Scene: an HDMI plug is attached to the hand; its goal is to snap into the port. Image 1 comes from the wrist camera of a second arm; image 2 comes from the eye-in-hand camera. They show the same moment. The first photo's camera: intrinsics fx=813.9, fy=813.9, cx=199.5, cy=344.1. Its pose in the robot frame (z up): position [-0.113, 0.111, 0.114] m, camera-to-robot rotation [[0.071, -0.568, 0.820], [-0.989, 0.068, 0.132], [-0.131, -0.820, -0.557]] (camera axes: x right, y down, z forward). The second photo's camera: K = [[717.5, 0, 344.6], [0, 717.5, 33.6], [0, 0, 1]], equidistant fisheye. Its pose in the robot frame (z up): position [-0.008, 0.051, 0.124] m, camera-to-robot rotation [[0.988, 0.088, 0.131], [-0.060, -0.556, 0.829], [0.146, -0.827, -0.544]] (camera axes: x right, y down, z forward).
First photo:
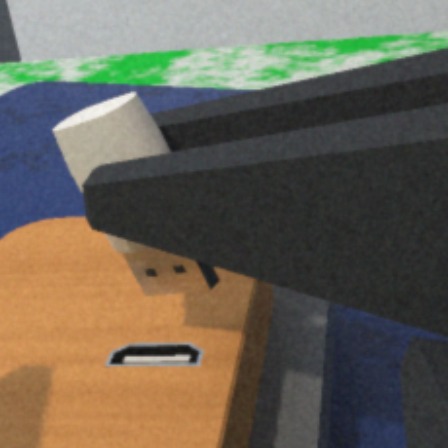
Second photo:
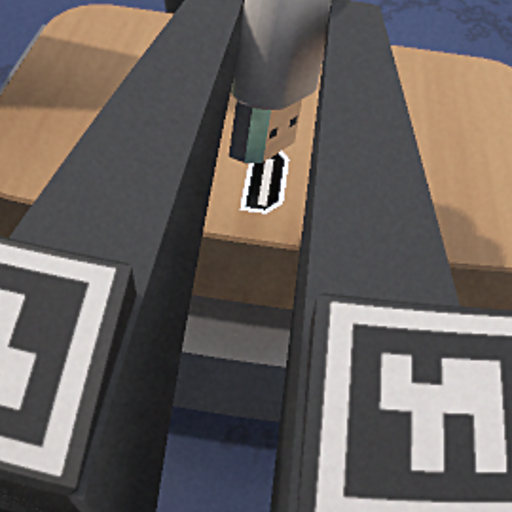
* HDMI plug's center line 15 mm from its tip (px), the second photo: (281, 53)
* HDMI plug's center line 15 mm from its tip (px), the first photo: (140, 201)
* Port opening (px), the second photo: (266, 177)
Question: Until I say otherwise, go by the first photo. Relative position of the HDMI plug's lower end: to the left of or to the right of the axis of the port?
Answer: Right
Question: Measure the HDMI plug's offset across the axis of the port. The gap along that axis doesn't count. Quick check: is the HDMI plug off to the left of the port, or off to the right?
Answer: It's off to the right.
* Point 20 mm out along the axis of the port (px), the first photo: (134, 247)
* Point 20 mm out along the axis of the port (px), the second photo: (276, 84)
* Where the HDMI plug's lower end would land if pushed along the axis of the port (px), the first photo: (196, 354)
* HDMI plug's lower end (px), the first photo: (185, 286)
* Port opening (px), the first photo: (155, 354)
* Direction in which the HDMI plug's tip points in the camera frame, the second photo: [-0.18, 0.95, 0.25]
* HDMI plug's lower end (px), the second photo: (266, 148)
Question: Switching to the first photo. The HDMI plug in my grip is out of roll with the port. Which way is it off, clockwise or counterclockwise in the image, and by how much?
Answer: Clockwise, by 25°.
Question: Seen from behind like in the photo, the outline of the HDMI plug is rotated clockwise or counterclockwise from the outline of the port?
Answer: clockwise
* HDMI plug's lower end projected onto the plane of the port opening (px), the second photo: (260, 207)
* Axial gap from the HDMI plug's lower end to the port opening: 13.1 mm
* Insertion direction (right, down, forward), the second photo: [-0.15, 0.83, 0.54]
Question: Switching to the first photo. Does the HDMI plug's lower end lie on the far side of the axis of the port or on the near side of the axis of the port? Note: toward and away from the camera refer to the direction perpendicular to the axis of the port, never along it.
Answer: Near side
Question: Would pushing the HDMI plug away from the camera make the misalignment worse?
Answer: No
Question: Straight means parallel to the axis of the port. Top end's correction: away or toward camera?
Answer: toward
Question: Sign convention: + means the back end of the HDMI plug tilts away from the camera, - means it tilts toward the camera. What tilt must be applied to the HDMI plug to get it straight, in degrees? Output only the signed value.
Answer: -7
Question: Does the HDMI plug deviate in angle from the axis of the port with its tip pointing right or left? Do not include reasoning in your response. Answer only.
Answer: Right
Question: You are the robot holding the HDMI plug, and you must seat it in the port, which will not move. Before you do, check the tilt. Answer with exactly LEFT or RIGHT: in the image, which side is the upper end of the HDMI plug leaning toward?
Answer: LEFT
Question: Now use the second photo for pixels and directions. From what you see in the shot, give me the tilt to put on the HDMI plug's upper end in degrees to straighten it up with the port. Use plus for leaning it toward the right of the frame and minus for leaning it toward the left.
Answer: -3°
